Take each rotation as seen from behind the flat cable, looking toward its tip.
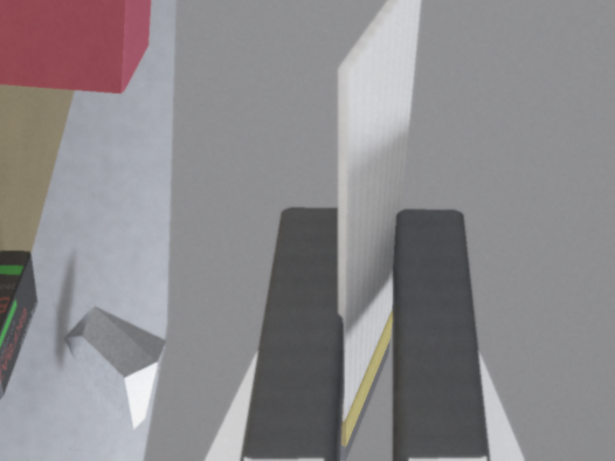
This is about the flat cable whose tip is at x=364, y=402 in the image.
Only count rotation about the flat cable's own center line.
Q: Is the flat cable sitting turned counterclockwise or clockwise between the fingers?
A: clockwise
